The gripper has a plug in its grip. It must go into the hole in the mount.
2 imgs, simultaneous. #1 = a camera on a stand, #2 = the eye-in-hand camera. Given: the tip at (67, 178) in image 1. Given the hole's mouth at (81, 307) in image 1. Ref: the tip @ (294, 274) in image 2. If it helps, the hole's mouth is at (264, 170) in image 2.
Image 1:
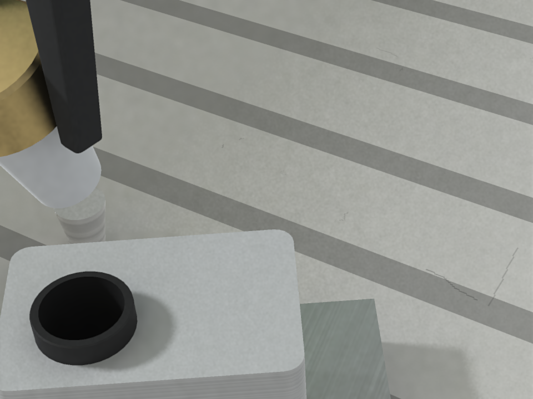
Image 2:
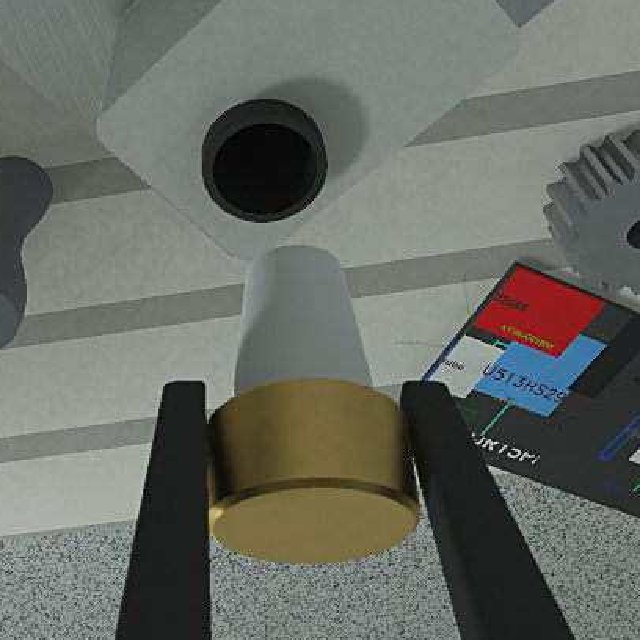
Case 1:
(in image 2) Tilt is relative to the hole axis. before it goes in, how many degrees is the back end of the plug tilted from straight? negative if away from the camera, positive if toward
-17.7°
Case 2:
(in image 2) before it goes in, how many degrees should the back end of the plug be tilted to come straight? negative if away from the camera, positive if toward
+17.7°
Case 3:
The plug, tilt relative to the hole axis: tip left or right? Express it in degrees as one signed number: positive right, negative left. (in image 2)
+3.8
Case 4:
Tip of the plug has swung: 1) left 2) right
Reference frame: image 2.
2
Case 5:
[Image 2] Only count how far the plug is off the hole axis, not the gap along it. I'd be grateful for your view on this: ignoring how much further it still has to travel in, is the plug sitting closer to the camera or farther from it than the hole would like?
closer
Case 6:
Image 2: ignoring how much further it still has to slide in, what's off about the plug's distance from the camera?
it's too close
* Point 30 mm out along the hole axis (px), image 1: (61, 223)
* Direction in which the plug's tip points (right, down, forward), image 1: [0.26, 0.55, 0.79]
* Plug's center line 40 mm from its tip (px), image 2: (310, 491)
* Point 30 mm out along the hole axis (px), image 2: (275, 247)
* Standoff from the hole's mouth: 43.5 mm
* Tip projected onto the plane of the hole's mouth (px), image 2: (274, 156)
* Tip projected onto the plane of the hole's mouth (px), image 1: (96, 303)
